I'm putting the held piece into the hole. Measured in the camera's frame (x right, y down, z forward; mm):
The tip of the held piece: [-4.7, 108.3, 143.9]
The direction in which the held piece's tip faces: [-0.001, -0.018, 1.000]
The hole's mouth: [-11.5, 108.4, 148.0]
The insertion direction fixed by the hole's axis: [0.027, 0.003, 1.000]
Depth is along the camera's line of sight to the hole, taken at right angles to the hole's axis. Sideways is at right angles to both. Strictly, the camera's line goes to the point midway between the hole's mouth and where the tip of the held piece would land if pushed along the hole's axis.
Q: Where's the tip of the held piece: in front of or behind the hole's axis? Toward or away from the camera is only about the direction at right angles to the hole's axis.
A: In front
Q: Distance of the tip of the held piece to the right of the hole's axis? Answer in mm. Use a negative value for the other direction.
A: 6.9
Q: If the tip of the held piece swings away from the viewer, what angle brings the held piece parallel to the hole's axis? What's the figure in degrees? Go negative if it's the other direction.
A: 1
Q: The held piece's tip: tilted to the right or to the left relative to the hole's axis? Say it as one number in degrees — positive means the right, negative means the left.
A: -2
